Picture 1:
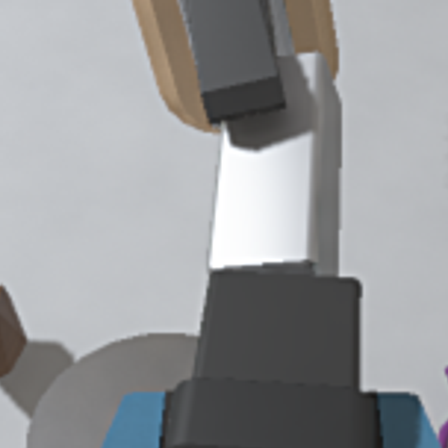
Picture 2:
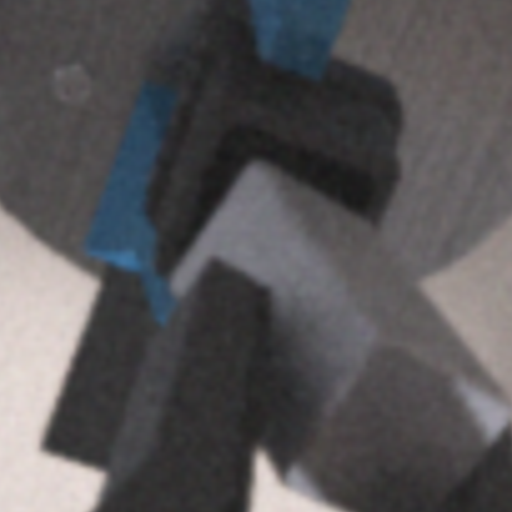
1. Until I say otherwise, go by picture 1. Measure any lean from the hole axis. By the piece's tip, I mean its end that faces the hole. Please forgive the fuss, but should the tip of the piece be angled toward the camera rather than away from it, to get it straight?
Yes

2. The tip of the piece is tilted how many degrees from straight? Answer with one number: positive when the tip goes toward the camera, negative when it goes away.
-18°

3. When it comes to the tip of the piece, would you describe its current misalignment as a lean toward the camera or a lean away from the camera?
Away

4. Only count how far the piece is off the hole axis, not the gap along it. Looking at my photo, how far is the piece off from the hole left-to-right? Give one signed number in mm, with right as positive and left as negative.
-1.7 mm

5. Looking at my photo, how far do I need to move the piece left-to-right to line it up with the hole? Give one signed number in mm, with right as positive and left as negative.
+1.7 mm

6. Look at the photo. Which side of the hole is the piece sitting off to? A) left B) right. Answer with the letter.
A

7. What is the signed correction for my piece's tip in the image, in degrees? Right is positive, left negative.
-2°

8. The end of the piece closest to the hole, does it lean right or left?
It leans right.

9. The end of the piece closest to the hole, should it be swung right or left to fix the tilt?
It should be swung left.
